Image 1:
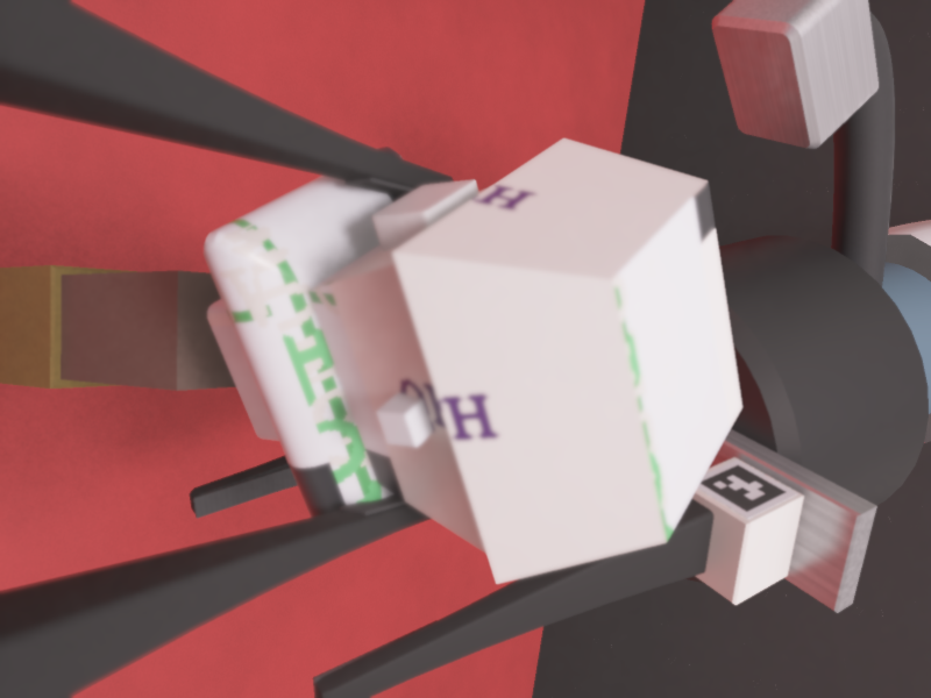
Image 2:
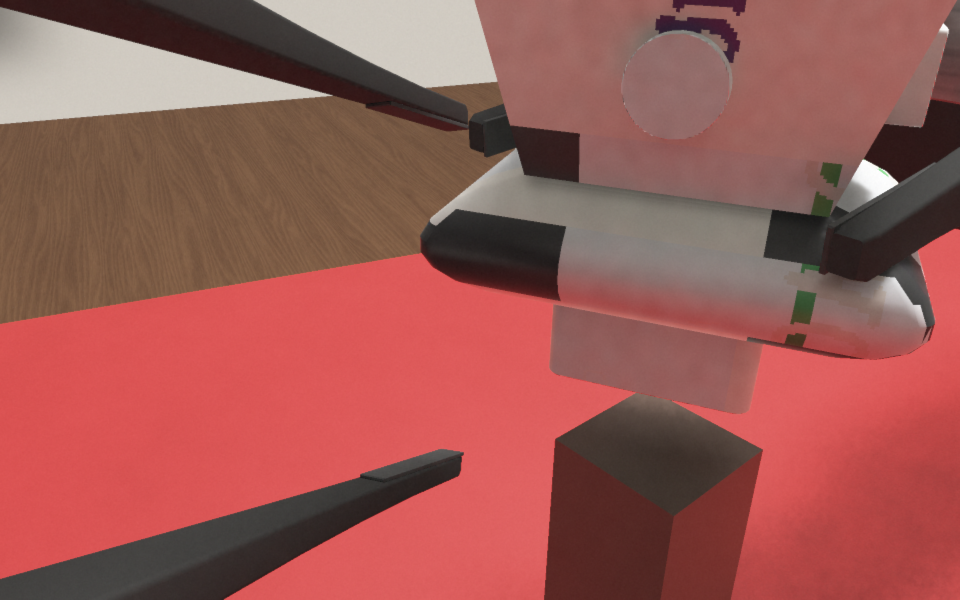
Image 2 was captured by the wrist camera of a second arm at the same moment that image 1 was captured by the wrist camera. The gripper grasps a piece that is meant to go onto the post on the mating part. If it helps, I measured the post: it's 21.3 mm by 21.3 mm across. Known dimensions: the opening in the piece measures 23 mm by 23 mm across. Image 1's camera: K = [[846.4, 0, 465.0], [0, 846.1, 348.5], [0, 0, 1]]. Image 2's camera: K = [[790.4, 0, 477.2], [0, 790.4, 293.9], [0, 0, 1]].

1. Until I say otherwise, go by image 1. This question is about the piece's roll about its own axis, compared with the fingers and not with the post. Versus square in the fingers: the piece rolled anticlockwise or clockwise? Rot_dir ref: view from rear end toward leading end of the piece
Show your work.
Across its leading end, its midline runs from (258, 276) to (307, 404)
Square in the fingers, that would run from (284, 270) to (283, 414)
So it's rolled about 27° anticlockwise
Answer: anticlockwise

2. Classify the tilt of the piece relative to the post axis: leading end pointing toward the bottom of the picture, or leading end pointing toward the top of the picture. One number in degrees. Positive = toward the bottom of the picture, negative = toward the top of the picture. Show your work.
Leading end at (283, 342)
50 mm back along its center line: (525, 349)
If it were straight, that would be at (525, 351)
The difference has a component of 2.2 px toward the top of the picture
At about 7.02 px/mm, that's 2.2 / 7.02 = 0.3 mm
Its rear end leans asin(0.3 / 50) = 0° that way
Answer: 0

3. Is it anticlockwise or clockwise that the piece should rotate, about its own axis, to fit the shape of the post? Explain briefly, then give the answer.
Across its leading end, its midline runs from (258, 276) to (307, 404)
Matched to the post, that would run from (284, 270) to (283, 414)
So it's rolled about 27° anticlockwise
Answer: clockwise
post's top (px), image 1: (226, 331)
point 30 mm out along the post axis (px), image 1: (342, 334)
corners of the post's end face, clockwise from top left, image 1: (177, 270), (270, 277), (269, 385), (176, 390)
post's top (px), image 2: (658, 444)
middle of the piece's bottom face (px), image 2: (660, 347)
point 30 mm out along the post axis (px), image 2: (684, 256)
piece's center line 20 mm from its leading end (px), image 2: (679, 211)
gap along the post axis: 15.7 mm
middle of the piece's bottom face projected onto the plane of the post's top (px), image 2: (648, 438)
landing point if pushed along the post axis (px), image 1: (226, 340)

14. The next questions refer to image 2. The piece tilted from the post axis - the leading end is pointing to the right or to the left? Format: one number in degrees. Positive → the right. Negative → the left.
0

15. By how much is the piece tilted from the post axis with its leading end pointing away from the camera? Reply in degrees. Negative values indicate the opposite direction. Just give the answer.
0

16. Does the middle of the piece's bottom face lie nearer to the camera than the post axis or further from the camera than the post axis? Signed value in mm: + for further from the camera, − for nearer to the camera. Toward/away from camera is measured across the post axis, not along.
0.9

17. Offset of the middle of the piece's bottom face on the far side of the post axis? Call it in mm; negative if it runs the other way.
0.9
